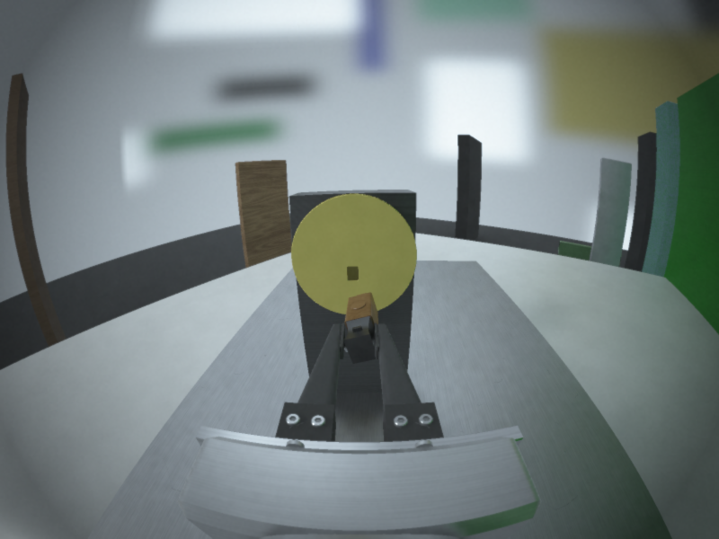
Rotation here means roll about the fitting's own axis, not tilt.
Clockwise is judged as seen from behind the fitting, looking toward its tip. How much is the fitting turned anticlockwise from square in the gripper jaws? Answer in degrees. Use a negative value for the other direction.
16.7
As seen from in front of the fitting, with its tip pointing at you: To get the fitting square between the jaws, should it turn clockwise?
no
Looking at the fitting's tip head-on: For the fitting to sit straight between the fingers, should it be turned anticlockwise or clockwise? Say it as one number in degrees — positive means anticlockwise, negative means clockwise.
16.7
